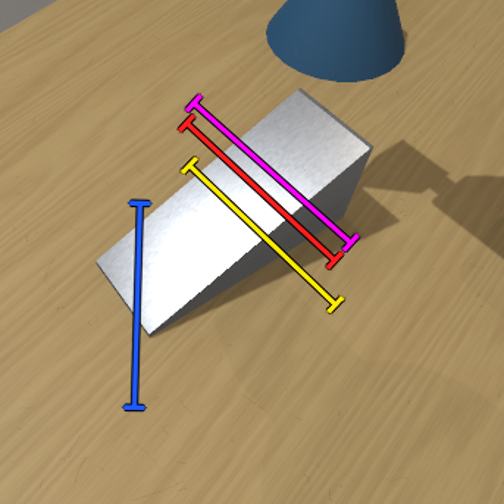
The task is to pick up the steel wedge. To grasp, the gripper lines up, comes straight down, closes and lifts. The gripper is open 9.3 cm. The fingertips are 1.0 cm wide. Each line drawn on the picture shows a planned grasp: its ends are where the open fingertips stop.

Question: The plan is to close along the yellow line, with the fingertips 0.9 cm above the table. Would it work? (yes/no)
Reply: yes
